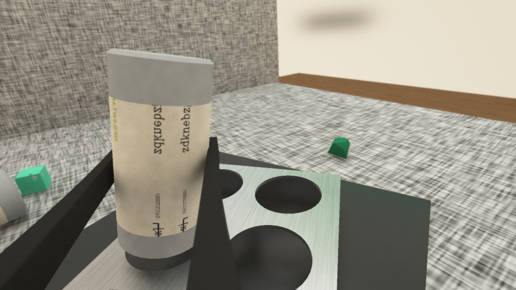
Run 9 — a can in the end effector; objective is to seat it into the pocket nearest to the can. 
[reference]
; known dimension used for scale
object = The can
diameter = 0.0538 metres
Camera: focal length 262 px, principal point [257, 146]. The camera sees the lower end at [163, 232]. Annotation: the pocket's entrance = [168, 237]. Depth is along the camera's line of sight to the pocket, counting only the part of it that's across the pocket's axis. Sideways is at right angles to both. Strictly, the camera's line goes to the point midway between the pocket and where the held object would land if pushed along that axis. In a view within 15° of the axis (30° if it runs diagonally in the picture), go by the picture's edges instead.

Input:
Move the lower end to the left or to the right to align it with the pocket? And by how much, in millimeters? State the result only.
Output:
2.6 mm right
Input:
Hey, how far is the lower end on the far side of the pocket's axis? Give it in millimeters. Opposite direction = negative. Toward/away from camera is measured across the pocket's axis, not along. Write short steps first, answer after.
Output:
Lower end at [163, 232], pocket at [168, 237]
Gap along the axis ≈ 9.3 mm
Pushed straight in, it lands at [166, 242]
Its miss has a component of 3.8 px nearer to the camera
Scale that way ≈ 0.94 px/mm
Offset = 3.8 / 0.94 = 4.0 mm
Final answer: -4.0
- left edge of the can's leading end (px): [121, 239]
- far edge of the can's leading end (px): [157, 212]
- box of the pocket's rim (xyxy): [125, 211, 209, 271]
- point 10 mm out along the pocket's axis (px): [165, 226]
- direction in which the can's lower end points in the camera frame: [-0.11, 0.94, 0.31]
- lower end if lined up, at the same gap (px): [166, 227]
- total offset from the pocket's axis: 4.8 mm
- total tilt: 12°
